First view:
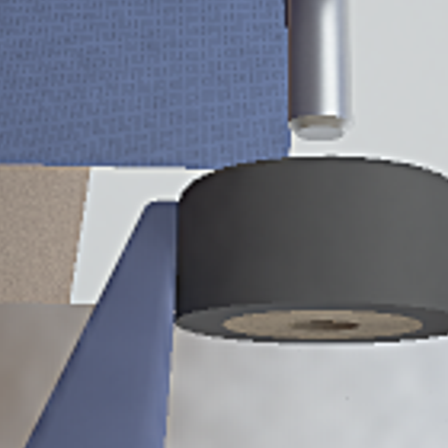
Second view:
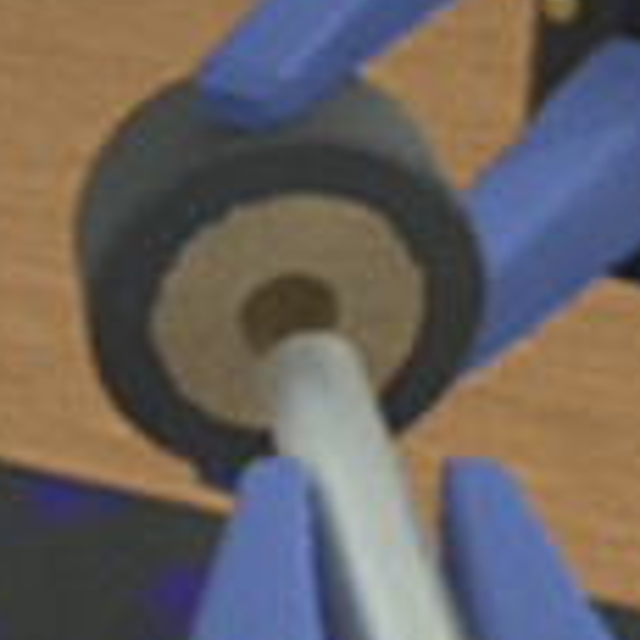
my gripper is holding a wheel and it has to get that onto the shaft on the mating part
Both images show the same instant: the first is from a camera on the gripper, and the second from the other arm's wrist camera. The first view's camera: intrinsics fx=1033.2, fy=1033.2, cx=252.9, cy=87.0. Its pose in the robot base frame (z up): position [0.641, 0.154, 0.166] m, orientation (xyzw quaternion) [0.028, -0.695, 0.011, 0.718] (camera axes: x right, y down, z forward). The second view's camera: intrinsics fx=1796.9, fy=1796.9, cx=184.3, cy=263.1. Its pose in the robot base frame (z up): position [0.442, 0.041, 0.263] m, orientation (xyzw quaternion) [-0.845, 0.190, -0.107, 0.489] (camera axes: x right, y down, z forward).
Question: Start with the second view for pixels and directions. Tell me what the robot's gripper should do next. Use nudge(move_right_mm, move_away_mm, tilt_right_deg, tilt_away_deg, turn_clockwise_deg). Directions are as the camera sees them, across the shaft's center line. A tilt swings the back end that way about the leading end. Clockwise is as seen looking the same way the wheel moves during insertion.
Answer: nudge(-0.1, 0.0, 0, 0, 0)
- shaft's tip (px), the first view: x=320, y=134
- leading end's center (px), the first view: x=320, y=195
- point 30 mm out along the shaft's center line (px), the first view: x=322, y=368
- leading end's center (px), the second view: x=290, y=317
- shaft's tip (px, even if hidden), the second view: x=306, y=369
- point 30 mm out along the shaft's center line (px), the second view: x=249, y=205
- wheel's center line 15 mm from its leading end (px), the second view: x=261, y=236
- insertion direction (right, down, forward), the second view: [0.13, 0.49, -0.86]
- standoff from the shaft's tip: 0.84 cm
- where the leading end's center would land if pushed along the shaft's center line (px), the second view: x=307, y=368
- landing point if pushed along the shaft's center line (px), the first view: x=320, y=133
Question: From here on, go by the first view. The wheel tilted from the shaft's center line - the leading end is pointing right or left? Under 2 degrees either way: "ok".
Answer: ok
